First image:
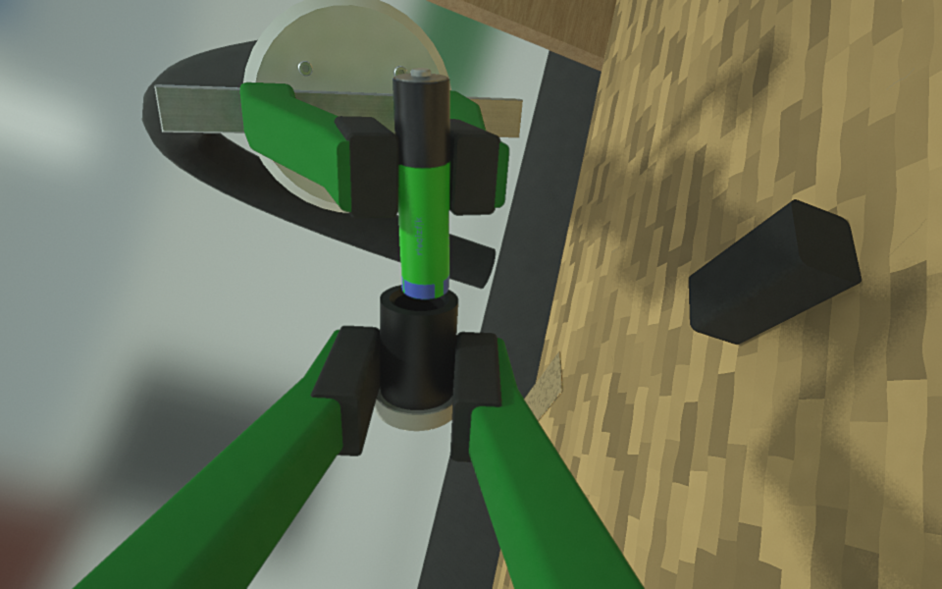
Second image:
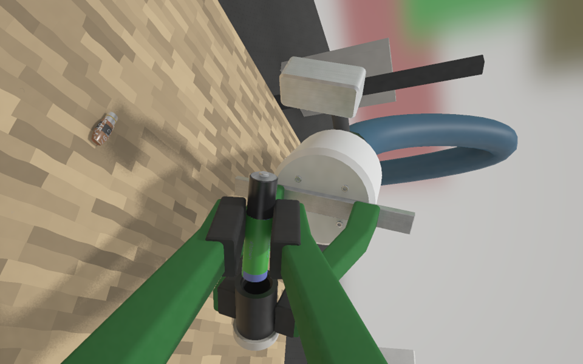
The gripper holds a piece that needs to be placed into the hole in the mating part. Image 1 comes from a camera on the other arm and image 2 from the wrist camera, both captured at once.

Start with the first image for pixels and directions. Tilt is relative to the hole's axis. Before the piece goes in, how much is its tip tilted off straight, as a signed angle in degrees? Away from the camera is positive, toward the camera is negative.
+6°
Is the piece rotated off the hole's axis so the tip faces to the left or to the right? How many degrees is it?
right, 3 degrees
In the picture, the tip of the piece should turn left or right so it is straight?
left
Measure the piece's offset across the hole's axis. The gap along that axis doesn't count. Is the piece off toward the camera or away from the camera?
toward the camera
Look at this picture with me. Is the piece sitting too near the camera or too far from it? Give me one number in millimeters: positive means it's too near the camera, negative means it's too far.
+1 mm
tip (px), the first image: x=425, y=288
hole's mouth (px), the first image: x=419, y=298
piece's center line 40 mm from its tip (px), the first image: x=421, y=99
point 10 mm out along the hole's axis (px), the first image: x=420, y=256
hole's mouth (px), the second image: x=256, y=282
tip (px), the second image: x=254, y=274
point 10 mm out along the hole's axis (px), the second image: x=256, y=263
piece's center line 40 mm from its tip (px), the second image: x=262, y=186
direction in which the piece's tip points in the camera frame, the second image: [-0.12, 0.91, 0.39]
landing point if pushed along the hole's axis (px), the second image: x=254, y=279
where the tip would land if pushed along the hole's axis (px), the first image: x=425, y=300
